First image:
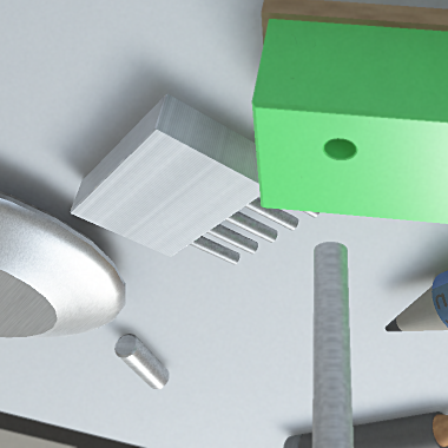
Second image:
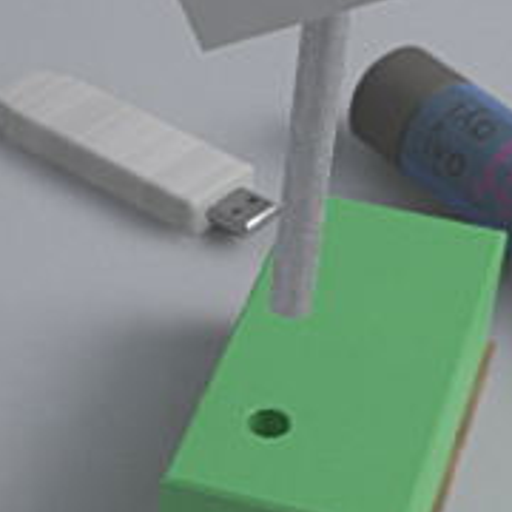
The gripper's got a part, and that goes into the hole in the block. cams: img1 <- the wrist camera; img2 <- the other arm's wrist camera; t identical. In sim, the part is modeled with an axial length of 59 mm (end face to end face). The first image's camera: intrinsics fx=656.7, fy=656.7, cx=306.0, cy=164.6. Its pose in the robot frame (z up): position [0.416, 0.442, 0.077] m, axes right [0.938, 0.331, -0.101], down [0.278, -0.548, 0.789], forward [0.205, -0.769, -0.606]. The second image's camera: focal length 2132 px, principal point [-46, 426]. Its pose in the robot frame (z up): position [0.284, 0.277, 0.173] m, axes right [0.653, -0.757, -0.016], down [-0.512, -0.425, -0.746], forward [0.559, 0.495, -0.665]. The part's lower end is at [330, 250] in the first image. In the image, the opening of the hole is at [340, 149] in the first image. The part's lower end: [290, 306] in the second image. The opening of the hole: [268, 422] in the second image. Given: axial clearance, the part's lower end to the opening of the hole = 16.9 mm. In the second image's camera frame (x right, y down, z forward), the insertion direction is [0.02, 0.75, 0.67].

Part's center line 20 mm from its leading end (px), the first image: [332, 398]
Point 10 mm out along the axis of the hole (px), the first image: [335, 204]
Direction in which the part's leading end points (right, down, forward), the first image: [0.01, -0.79, 0.61]
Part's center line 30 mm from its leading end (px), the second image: [322, 50]
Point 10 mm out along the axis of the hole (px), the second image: [275, 353]
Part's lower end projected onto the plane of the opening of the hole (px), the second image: [276, 424]
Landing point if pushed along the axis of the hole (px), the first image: [339, 153]
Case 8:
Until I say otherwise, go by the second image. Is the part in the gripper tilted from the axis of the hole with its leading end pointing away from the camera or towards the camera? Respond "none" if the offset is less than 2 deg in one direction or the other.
Towards
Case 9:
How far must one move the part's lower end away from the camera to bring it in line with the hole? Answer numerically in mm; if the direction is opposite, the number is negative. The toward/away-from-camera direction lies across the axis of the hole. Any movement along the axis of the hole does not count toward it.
+0.2
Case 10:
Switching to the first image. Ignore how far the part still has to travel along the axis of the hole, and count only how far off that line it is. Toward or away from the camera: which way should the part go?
Toward the camera
